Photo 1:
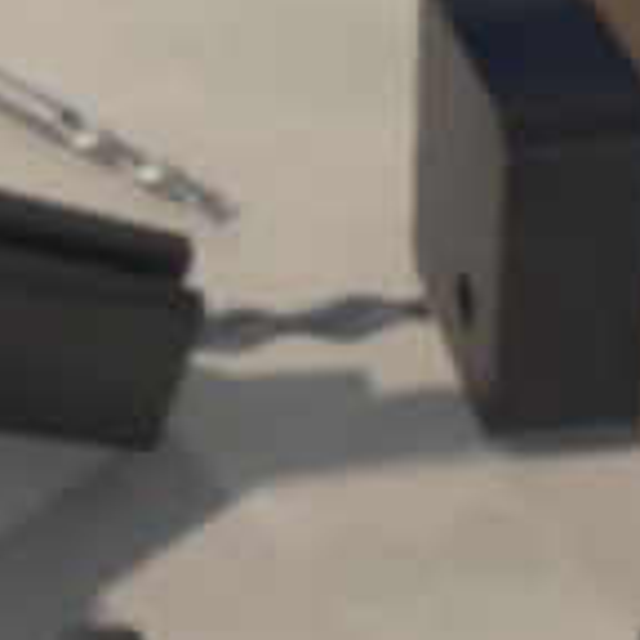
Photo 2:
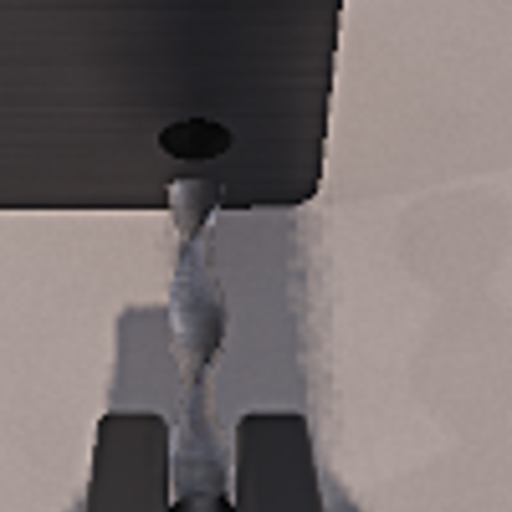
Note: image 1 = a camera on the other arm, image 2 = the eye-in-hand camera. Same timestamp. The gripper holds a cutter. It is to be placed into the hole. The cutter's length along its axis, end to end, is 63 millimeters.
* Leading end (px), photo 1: [425, 309]
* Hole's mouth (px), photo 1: [465, 300]
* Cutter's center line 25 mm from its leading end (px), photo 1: [239, 329]
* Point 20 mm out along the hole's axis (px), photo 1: [318, 316]
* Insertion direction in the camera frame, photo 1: [0.98, -0.08, 0.17]
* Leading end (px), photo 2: [196, 186]
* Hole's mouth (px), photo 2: [195, 140]
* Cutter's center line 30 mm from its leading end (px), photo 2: [201, 457]
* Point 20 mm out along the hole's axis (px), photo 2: [198, 305]
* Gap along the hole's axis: 5.5 mm
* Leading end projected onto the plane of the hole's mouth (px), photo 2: [195, 144]
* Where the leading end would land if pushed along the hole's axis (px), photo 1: [465, 305]

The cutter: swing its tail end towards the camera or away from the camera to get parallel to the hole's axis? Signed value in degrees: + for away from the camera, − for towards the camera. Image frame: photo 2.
0
